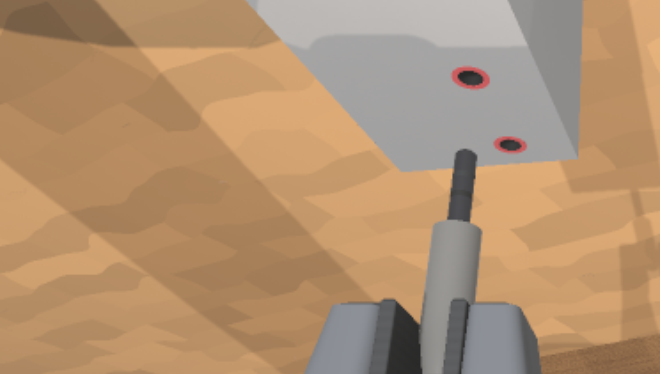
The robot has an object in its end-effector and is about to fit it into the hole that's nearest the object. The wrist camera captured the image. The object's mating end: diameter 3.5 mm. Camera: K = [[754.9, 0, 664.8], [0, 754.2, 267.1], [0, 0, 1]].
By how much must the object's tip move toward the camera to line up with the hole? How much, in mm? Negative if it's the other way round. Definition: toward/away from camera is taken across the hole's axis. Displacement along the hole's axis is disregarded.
1.6
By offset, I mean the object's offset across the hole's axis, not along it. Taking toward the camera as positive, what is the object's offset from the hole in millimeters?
-1.6 mm
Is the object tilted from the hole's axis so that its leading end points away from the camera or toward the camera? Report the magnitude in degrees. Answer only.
0°
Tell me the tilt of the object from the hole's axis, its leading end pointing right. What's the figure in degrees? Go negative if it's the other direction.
1
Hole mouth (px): [470, 78]
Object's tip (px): [466, 152]
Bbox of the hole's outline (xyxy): [457, 70, 483, 85]
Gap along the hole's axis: 13.5 mm
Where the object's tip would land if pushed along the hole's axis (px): [473, 83]
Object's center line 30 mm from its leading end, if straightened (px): [450, 328]
